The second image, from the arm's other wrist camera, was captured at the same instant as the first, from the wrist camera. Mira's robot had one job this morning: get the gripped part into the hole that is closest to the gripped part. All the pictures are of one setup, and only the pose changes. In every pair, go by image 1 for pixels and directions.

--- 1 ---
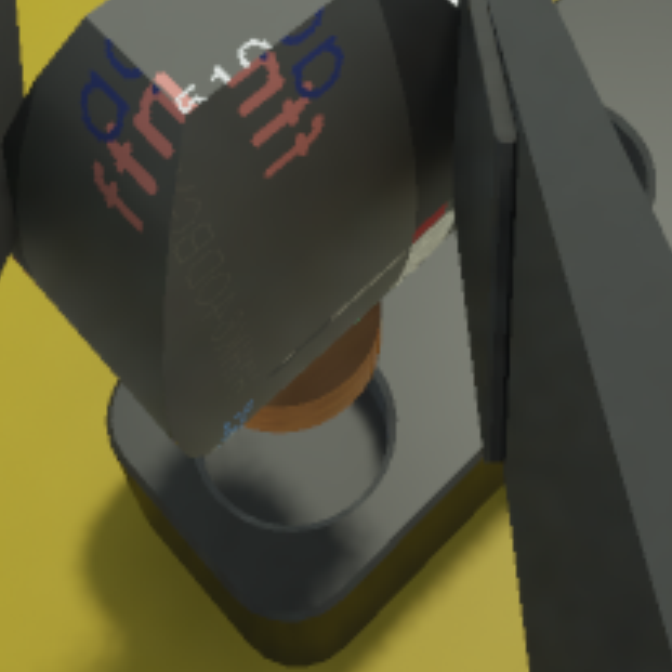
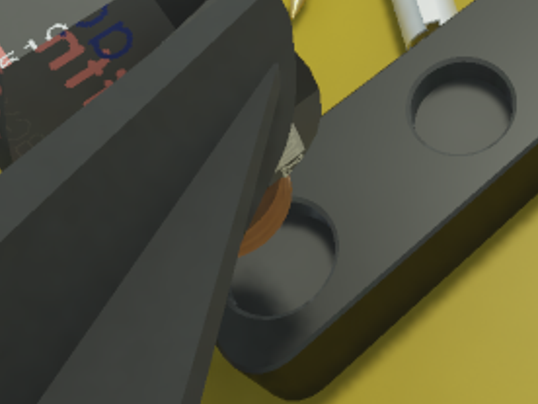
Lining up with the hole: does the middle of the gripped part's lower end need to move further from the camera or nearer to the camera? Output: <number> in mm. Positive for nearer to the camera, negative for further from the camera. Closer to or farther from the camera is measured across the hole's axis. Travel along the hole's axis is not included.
0.0

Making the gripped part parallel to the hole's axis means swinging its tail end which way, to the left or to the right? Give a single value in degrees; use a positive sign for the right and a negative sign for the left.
0

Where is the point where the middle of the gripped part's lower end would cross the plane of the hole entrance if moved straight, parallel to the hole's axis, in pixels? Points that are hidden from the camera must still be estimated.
(293, 424)

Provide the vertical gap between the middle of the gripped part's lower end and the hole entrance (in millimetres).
25.0 mm

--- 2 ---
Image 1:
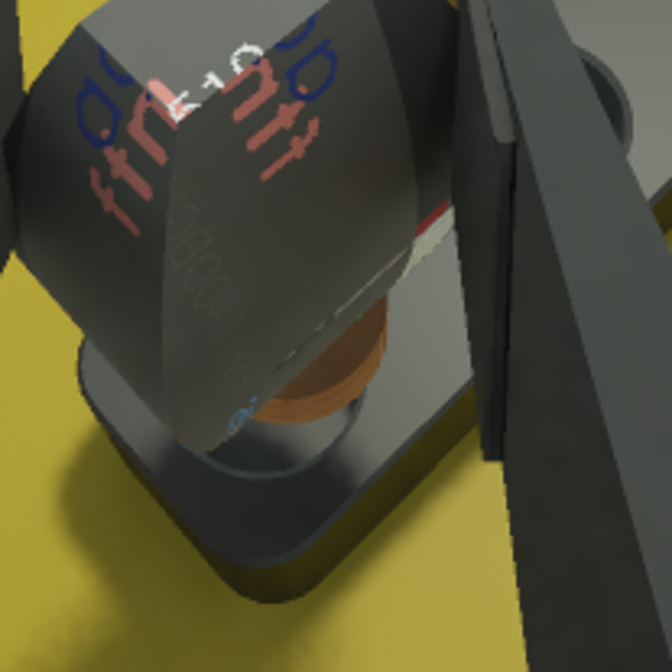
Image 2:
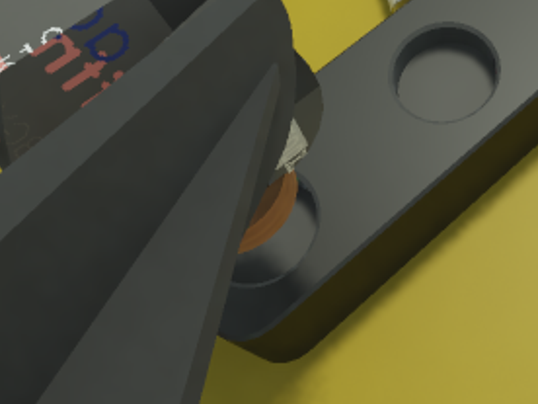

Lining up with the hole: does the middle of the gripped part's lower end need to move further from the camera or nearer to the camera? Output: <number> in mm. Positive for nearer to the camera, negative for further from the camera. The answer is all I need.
-3.4

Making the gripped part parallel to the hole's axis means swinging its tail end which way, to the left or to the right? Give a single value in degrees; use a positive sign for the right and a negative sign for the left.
0

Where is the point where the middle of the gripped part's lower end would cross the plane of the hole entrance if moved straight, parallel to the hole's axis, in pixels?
(300, 393)

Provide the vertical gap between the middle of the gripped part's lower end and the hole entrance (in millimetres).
21.0 mm

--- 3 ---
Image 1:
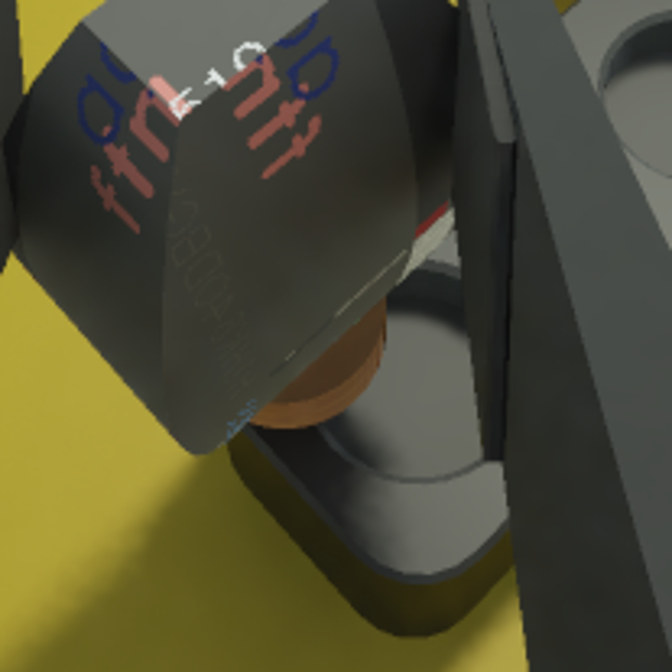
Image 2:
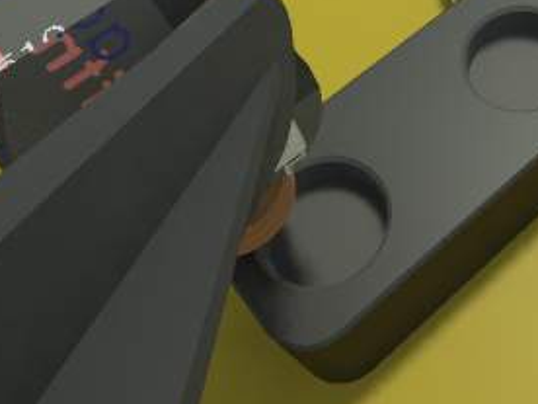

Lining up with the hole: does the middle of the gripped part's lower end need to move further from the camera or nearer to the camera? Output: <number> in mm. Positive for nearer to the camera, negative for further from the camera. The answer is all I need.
1.7

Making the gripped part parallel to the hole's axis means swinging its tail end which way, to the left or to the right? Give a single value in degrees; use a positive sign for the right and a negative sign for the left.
0

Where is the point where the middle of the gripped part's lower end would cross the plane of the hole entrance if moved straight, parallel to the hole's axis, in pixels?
(291, 355)

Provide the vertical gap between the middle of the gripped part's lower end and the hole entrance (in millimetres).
3.5 mm
